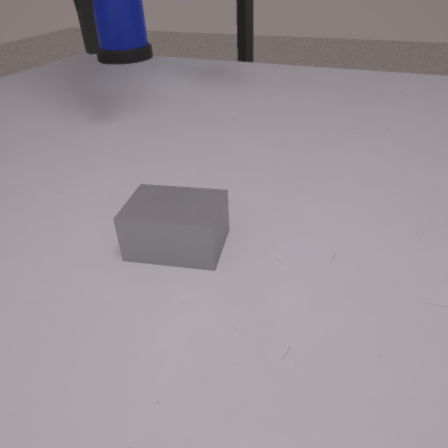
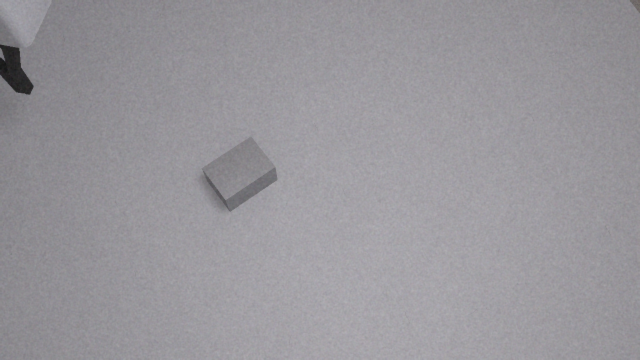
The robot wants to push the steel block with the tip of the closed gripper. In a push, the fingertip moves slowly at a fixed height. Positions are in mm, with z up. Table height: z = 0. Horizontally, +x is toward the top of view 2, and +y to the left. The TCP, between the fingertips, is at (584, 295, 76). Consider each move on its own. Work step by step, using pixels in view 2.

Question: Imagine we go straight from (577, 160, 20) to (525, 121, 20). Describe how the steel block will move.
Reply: Center of mass: (240, 174)
Path: (192, 126) to (229, 176)
Looking along the push, its line passes 10 mm right of the center of mass.
Pushing on the right turns it counterclockwise.
Answer: It slides, and turns counterclockwise by about 30° (seen from above).

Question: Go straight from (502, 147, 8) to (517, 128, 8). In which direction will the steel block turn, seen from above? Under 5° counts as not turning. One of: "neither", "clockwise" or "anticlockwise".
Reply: Center of mass: (240, 174)
Path: (201, 205) to (222, 189)
The line of the push goes through the center of mass.
That leaves almost no lever to turn it.
Answer: neither

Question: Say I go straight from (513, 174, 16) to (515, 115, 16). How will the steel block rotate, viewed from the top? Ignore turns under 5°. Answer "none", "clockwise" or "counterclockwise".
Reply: Center of mass: (240, 174)
Path: (171, 190) to (236, 188)
Looking along the push, its line passes 15 mm right of the center of mass.
Pushing on the right turns it counterclockwise.
Answer: counterclockwise

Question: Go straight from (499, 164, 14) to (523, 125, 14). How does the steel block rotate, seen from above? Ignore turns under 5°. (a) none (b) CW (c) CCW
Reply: Center of mass: (240, 174)
Path: (181, 205) to (226, 181)
Looking along the push, its line passes 1 mm left of the center of mass.
That leaves almost no lever to turn it.
Answer: a

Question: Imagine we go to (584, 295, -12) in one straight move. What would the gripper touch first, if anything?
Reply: Path of the gripper's tip: (24, 89) to (62, 136)
Height above the table: 76 mm to -12 mm
After 76 mm, a finger hits the table at (58, 126).
Answer: The table

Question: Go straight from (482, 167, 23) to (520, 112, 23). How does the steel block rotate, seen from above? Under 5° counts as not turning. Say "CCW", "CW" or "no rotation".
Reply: Center of mass: (240, 174)
Path: (174, 219) to (238, 179)
Looking along the push, its line passes 8 mm right of the center of mass.
Pushing on the right turns it counterclockwise.
Answer: CCW

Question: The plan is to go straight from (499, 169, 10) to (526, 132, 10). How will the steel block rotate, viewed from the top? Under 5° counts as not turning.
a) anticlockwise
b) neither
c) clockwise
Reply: Center of mass: (240, 174)
Path: (177, 207) to (218, 180)
Looking along the push, its line passes 9 mm left of the center of mass.
Pushing on the left turns it clockwise.
Answer: c

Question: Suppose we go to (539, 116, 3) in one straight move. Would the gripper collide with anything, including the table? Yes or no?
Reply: Path of the gripper's tip: (24, 89) to (238, 169)
Height above the table: 76 mm to 3 mm
After 173 mm, a finger hits the steel block at (217, 158).
Answer: Yes
